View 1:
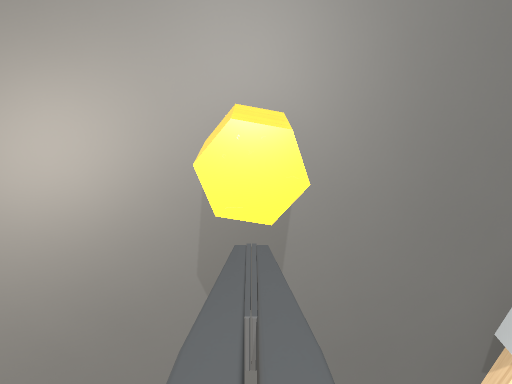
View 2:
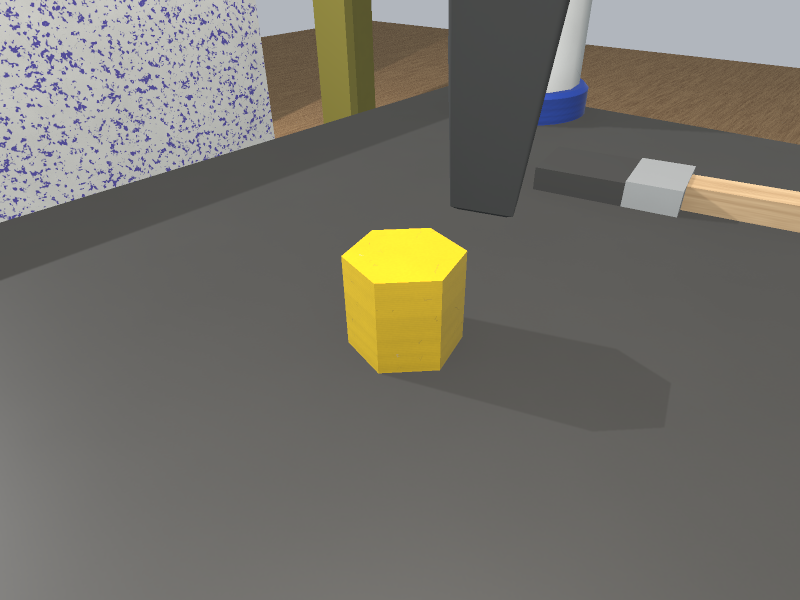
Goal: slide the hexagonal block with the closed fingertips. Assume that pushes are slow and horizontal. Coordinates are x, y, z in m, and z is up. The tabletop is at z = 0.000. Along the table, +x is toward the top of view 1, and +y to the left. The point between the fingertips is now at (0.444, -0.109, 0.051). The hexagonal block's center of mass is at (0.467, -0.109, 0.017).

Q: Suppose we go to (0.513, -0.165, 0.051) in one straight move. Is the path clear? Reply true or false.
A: true
